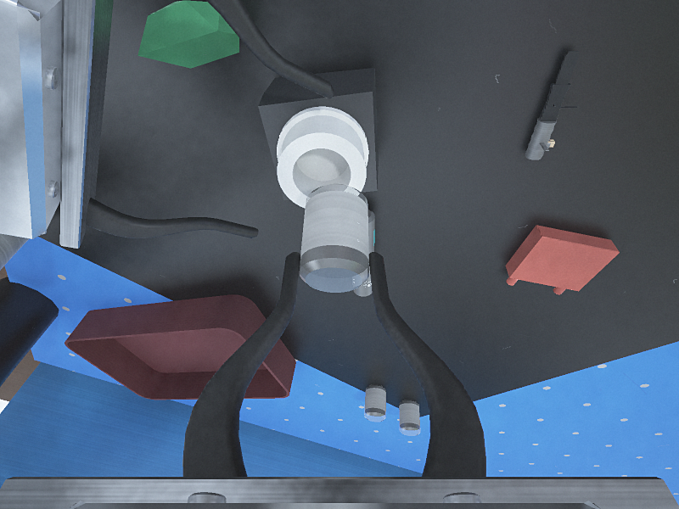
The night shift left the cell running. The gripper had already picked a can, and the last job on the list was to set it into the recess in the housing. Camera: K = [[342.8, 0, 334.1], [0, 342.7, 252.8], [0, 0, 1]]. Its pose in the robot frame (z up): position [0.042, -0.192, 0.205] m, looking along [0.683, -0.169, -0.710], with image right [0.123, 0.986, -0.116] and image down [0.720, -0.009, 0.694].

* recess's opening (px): (321, 175)
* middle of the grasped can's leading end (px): (336, 200)
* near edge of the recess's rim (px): (321, 148)
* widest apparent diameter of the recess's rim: 58 px
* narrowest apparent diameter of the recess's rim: 51 px
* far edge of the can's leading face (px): (336, 215)
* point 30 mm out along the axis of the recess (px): (319, 224)
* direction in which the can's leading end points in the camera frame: [0.03, -0.86, 0.50]
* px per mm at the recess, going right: 2.6
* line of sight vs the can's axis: 51 deg
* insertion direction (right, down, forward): [0.00, -0.69, 0.73]
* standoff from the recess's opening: 17 mm
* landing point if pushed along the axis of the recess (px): (336, 175)
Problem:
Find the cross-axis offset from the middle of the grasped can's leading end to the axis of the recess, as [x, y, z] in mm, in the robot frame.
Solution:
[-0.8, -5.6, 0.7]
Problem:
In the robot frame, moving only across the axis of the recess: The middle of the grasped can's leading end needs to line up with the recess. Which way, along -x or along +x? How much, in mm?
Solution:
-x, 1 mm
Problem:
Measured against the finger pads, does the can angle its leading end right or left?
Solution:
right
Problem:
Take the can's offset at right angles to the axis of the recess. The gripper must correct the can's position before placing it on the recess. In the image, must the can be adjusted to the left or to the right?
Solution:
To the left
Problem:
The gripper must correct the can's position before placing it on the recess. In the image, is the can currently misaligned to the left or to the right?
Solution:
To the right
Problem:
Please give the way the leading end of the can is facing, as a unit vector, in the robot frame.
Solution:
[-0.27, -0.05, -0.96]
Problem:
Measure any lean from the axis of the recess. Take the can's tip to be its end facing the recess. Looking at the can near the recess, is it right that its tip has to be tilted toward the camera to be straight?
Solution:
No
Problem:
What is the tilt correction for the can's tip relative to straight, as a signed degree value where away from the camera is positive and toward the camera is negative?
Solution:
+16°
